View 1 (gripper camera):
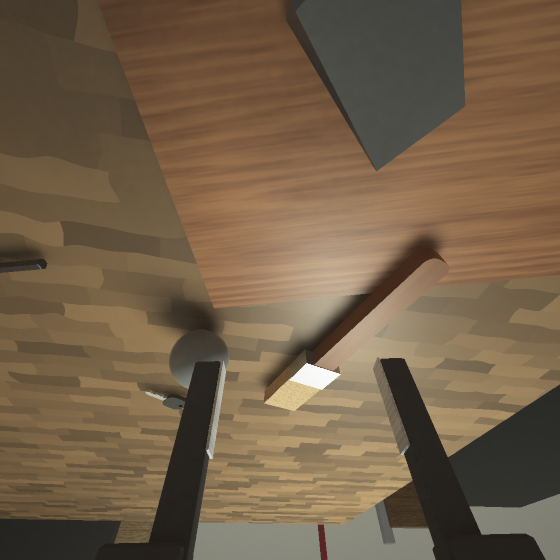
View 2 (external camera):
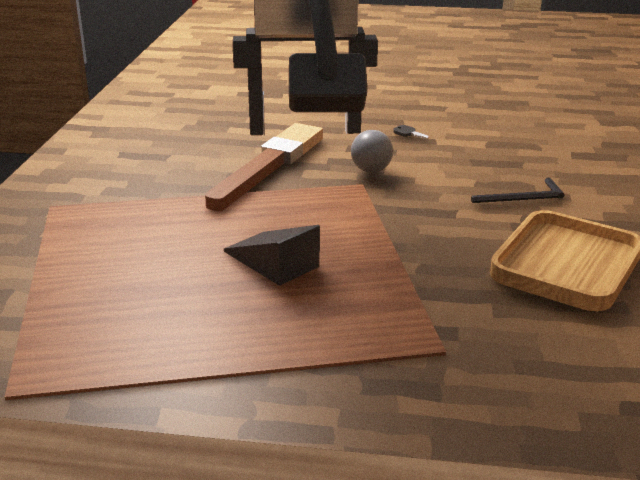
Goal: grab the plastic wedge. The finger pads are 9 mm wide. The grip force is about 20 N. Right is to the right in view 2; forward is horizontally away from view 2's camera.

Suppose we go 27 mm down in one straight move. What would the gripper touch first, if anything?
Nothing
